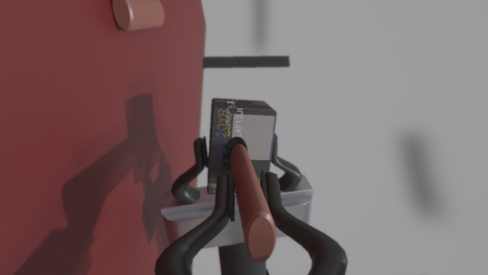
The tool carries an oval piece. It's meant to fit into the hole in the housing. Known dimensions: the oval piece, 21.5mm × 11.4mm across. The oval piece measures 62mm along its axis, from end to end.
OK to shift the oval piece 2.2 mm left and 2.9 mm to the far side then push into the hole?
Not yet. That move goes the wrong way. Roll the oval piece 8 deg clockwise, as seen from its tail end. Shift the oval piece 2.2 mm left and 2.9 mm to the near side. Then push it straight in.

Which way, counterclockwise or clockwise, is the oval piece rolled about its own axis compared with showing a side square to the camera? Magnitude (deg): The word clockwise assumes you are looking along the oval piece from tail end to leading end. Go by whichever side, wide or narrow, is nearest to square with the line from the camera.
Clockwise, 11 deg

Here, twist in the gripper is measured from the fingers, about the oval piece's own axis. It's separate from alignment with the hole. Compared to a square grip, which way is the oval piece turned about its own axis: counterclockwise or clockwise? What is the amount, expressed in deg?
0 deg
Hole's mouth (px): (234, 156)
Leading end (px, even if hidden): (239, 159)
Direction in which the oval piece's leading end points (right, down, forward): [-0.15, -0.24, 0.96]
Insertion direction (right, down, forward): [-0.15, -0.24, 0.96]
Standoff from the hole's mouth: 0.1 mm
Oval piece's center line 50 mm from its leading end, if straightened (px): (254, 216)
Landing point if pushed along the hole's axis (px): (239, 159)
